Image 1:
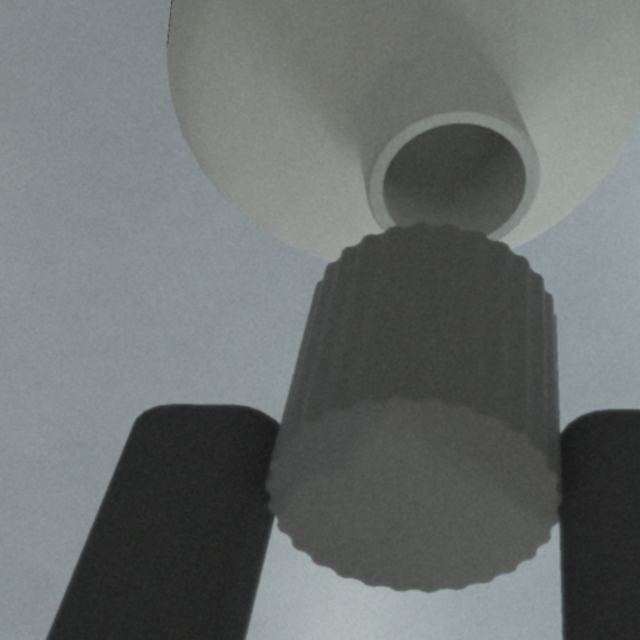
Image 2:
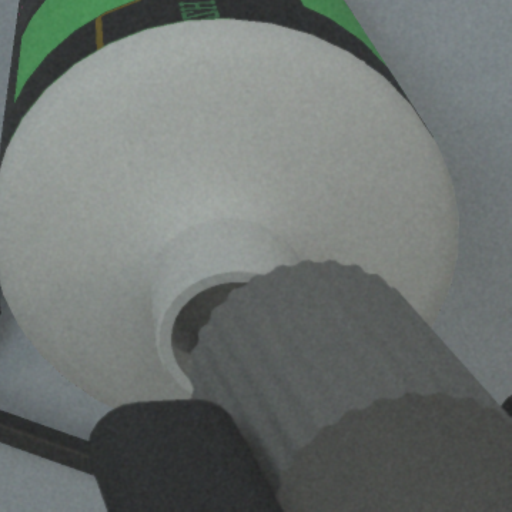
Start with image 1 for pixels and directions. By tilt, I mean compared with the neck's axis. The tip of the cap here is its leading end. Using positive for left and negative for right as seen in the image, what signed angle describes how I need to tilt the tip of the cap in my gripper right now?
12°
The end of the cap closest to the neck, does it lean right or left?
It leans right.
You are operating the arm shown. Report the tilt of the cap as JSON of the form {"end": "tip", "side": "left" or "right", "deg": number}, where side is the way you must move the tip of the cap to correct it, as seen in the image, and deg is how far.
{"end": "tip", "side": "left", "deg": 12}
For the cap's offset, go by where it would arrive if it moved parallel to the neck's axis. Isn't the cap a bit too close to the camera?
No
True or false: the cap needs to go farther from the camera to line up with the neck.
False
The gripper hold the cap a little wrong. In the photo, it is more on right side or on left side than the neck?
Left side
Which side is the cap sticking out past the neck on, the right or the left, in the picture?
left
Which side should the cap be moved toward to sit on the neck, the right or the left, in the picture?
right
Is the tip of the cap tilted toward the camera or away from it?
away
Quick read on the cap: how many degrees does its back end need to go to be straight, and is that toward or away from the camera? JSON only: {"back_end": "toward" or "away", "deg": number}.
{"back_end": "away", "deg": 2}
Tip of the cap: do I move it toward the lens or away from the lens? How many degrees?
Toward the lens, 2°
